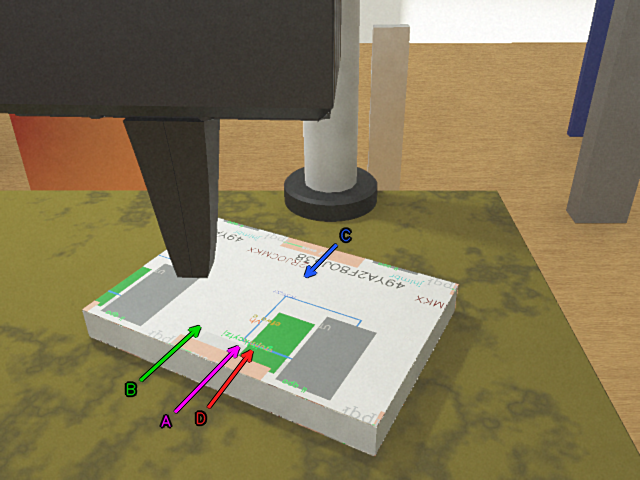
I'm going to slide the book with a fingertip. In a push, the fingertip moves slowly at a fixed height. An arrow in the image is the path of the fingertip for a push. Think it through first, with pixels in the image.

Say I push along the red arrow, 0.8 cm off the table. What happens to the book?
Center of mass: (276, 310)
Path: (209, 406) to (250, 351)
Looking along the push, its line passes 0.2 cm right of the center of mass.
That leaves almost no lever to turn it.
Answer: It slides along with almost no turn.
